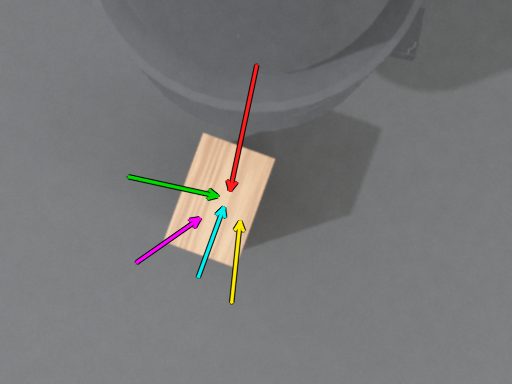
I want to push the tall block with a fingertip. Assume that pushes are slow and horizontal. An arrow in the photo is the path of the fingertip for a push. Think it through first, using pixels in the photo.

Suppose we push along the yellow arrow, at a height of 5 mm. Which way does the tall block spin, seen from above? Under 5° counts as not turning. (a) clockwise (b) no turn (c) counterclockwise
Center of mass: [224, 199]
Path: [231, 302] to [240, 222]
Looking along the push, its line passes 7 mm right of the center of mass.
Pushing on the right turns it counterclockwise.
Answer: c
